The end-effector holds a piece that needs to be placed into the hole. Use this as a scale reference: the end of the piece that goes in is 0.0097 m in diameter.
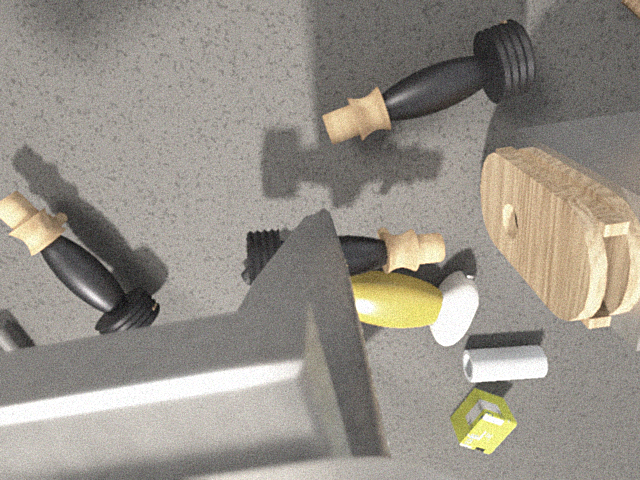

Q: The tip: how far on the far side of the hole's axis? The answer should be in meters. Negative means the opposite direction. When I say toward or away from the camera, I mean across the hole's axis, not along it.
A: +0.0028
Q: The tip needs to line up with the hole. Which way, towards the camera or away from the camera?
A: towards
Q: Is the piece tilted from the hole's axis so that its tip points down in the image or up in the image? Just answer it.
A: down
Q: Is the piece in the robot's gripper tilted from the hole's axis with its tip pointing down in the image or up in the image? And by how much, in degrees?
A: down, 3°
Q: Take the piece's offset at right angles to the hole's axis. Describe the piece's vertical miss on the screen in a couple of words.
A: Too far down
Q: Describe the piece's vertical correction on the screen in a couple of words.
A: Move it up
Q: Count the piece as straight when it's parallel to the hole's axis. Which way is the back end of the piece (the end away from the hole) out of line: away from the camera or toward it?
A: Toward it
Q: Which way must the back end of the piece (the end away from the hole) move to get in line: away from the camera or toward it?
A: Away from the camera
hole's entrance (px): [510, 221]
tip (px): [439, 247]
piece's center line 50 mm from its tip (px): [289, 261]
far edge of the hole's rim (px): [503, 222]
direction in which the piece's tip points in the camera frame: [0.99, -0.09, 0.11]
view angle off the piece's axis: 70°
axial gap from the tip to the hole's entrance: 0.0231 m
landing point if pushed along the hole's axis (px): [509, 236]
